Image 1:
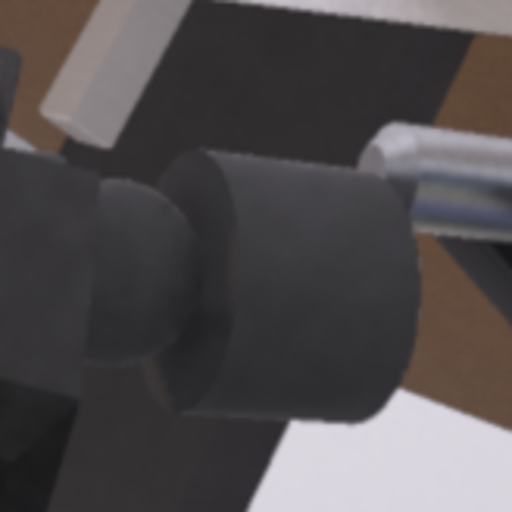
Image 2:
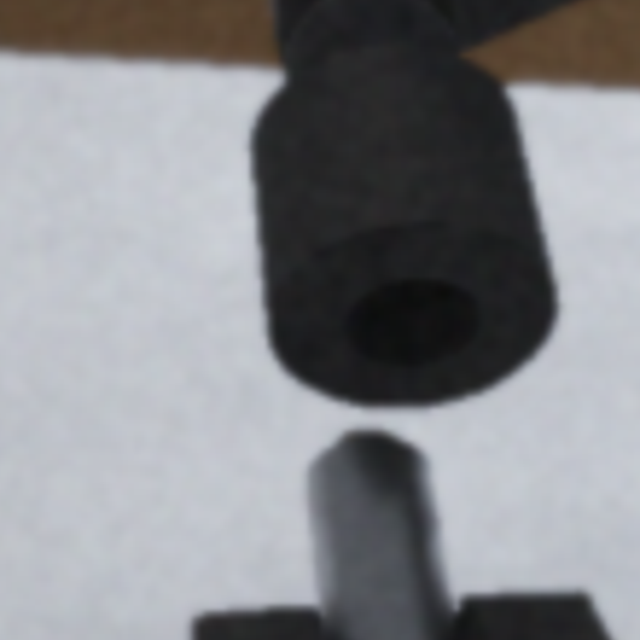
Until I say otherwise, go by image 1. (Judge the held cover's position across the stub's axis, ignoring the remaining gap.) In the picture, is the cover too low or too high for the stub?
It's too low in the picture.

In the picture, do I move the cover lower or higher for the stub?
Move it higher in the picture.

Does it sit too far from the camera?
No.

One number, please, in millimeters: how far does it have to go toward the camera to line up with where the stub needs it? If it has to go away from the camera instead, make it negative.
-3.0 mm
